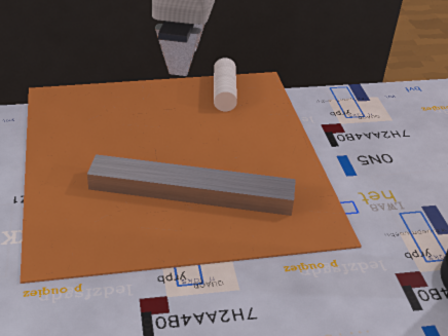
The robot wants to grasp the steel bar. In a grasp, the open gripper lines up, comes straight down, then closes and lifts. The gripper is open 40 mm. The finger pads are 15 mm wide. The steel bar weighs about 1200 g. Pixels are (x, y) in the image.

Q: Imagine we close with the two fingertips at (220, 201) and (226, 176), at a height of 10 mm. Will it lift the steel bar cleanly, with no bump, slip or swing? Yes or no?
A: No
